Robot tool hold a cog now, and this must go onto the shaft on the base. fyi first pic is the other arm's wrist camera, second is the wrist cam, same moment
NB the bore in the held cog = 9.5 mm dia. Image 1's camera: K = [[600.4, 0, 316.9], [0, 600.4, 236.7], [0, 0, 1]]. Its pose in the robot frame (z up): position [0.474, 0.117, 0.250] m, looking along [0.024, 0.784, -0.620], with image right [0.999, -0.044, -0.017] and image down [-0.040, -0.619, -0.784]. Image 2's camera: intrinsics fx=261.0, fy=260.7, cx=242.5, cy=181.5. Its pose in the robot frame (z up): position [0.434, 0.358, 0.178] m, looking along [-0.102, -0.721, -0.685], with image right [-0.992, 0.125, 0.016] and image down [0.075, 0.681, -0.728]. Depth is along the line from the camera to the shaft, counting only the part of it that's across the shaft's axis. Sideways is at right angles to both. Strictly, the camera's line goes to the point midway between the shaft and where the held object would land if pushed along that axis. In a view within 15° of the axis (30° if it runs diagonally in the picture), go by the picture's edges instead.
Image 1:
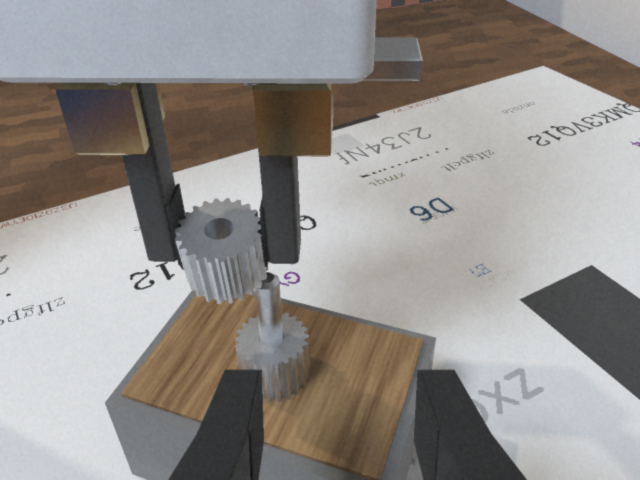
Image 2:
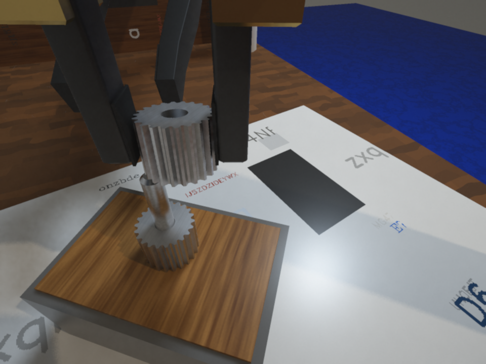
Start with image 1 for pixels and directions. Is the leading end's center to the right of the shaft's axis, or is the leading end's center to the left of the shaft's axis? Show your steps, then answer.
Leading end at [227, 270], shaft at [266, 277]
Gap along the axis ≈ 3.5 mm
Pushed straight on, it lands at [228, 278]
Its miss has a component of 37.2 px left
Scale that way ≈ 2.85 px/mm
Offset = 37.2 / 2.85 = 13.1 mm
=> left

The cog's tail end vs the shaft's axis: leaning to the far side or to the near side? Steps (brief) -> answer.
Leading end at [227, 270]
20 mm back along its center line: [219, 232]
If it were straight, that would be at [221, 225]
The difference has a component of 6.2 px to the near side
At about 1.83 px/mm, that's 6.2 / 1.83 = 3.4 mm
Its tail end leans asin(3.4 / 20) = 10° that way, so its leading end points to the far side
=> near side

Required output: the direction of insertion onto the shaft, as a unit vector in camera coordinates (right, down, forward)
[0.02, 0.78, 0.62]

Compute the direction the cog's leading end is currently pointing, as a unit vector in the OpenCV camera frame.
[0.02, 0.67, 0.75]

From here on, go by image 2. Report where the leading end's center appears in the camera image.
[182, 166]

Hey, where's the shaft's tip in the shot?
[150, 174]

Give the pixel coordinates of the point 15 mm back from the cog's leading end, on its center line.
[177, 131]

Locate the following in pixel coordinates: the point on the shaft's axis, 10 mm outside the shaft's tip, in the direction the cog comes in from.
[144, 155]

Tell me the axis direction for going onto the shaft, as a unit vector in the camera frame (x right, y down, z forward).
[-0.02, 0.73, 0.68]

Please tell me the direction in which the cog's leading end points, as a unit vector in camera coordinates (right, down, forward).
[0.00, 0.83, 0.55]

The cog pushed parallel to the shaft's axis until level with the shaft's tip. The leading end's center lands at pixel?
[183, 173]

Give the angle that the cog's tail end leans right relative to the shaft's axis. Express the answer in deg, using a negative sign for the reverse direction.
3
